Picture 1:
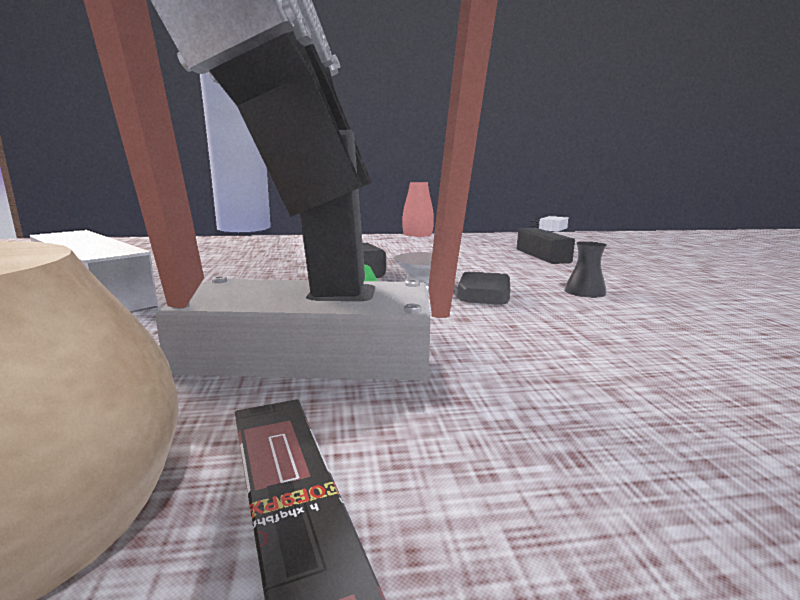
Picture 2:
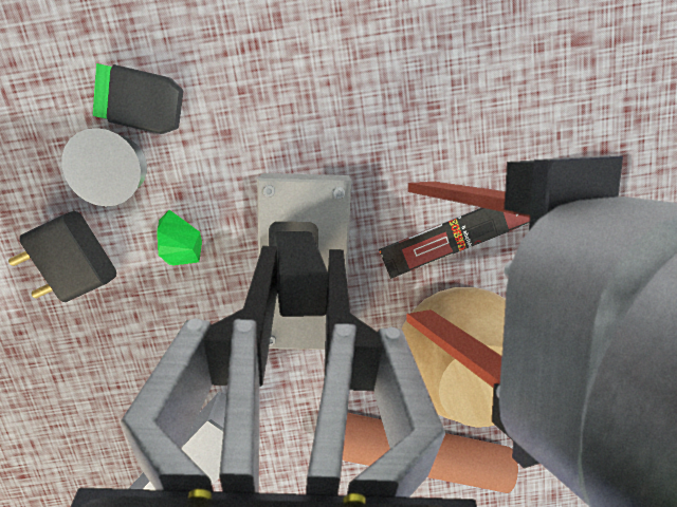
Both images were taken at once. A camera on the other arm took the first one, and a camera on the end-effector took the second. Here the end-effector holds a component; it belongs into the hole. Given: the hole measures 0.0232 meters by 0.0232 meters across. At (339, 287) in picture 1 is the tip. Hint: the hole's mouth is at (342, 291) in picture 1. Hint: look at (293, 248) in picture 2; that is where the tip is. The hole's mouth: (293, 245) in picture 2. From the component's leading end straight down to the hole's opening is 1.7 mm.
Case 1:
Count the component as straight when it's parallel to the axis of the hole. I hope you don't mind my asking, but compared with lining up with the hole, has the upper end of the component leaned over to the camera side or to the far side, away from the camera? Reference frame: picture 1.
Camera side

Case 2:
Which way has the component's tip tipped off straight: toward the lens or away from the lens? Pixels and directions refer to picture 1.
Away from the lens, by 8°.

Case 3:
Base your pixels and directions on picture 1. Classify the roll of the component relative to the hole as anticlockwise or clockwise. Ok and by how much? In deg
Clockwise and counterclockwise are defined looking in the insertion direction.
2° clockwise

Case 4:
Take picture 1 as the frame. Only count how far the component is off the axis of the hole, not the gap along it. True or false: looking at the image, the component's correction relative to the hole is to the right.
True

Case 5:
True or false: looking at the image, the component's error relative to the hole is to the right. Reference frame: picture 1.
False

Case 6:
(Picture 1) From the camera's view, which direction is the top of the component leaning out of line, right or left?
Left

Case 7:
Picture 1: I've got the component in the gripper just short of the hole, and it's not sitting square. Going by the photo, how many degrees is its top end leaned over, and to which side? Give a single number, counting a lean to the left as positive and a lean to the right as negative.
4°
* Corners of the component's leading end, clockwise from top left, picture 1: (321, 279), (363, 278), (358, 296), (312, 297)
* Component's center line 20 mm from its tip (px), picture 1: (333, 233)
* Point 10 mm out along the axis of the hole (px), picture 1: (341, 264)
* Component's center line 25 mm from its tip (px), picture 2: (297, 268)
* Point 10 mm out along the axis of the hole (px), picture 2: (292, 251)
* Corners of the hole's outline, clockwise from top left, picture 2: (268, 220), (318, 222), (317, 269), (269, 268)
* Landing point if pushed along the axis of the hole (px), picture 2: (293, 247)
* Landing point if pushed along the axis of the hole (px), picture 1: (339, 291)

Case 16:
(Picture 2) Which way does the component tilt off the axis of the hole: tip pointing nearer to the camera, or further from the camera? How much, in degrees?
1° nearer
